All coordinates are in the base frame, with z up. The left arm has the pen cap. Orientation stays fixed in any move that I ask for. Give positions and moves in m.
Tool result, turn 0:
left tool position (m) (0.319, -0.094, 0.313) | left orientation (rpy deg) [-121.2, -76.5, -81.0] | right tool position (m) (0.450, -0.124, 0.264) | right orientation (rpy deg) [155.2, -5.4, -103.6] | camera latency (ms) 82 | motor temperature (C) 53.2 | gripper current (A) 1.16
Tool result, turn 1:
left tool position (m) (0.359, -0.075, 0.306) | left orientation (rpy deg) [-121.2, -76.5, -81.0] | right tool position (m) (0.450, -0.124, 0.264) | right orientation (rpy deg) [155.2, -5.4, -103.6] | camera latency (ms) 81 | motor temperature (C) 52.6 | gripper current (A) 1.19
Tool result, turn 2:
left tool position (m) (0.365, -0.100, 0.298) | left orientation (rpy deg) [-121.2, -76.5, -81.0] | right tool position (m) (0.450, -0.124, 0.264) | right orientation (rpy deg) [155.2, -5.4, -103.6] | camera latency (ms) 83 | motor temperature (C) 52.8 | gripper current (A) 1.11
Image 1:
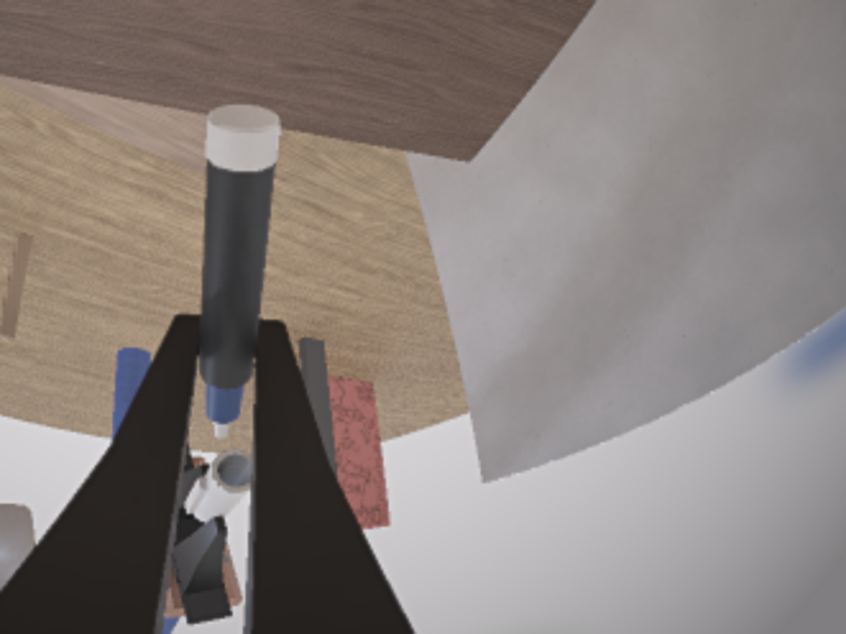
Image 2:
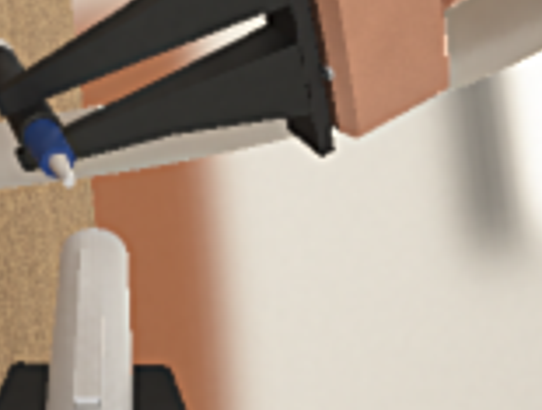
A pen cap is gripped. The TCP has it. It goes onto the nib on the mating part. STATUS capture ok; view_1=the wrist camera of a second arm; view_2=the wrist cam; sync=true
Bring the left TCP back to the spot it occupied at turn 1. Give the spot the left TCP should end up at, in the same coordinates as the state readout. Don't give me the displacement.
(0.359, -0.075, 0.306)

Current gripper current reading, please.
1.11 A

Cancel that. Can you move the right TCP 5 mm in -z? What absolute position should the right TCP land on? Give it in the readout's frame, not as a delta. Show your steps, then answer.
Now at (0.450, -0.124, 0.264)
Move by (0.000, 0.000, -0.005)
x: 0.450 + 0.000 = 0.450
y: -0.124 + 0.000 = -0.124
z: 0.264 - 0.005 = 0.259
Answer: (0.450, -0.124, 0.259)
